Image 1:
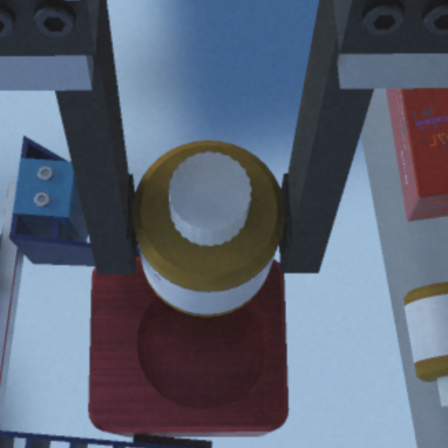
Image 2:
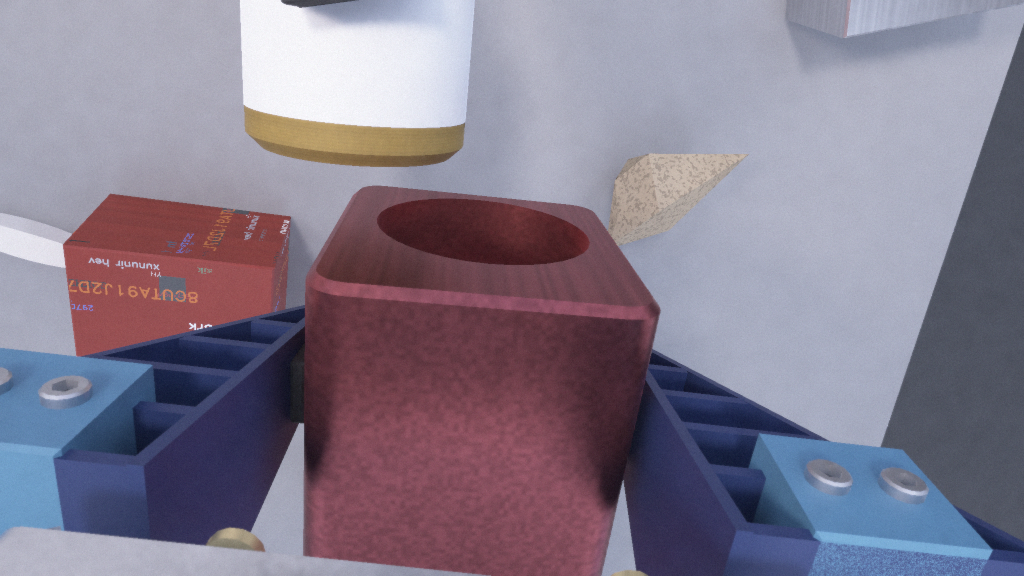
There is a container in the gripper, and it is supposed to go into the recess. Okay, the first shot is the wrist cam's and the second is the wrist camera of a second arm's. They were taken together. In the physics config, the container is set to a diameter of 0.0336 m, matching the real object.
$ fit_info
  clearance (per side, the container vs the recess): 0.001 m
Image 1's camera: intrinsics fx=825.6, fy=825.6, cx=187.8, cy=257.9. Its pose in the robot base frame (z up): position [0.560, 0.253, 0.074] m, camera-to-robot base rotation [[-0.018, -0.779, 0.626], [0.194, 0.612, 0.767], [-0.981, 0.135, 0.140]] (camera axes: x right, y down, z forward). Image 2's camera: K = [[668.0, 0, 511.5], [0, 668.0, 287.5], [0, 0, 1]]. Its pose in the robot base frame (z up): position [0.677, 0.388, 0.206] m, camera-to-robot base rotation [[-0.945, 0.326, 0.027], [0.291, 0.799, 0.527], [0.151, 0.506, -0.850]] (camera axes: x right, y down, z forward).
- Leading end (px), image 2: (357, 148)
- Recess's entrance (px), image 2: (484, 227)
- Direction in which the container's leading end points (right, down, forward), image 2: [-0.10, 0.93, 0.34]
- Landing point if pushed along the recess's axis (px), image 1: (206, 264)
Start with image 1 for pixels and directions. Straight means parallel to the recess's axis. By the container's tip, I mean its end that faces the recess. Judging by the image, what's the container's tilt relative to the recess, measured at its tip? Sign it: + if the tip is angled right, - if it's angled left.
-2°
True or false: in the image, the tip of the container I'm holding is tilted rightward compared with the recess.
False
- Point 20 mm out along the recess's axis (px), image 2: (498, 105)
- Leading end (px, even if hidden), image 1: (206, 255)
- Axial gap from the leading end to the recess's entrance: 10.7 mm
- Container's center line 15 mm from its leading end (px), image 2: (360, 49)
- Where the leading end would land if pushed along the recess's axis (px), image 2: (355, 212)
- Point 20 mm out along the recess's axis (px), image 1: (201, 331)
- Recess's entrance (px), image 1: (202, 342)
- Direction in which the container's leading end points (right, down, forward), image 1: [0.01, 0.25, 0.97]
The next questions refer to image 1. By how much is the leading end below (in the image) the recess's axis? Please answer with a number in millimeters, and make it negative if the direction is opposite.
-21.6
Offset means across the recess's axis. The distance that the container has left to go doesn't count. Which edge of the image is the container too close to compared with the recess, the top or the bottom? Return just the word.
top
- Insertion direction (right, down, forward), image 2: [-0.12, 0.92, 0.37]
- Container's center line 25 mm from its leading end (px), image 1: (207, 227)
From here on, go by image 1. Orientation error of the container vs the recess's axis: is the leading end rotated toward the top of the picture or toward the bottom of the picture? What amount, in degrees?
1 degree down
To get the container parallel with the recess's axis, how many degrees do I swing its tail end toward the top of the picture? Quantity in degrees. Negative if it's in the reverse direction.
-1
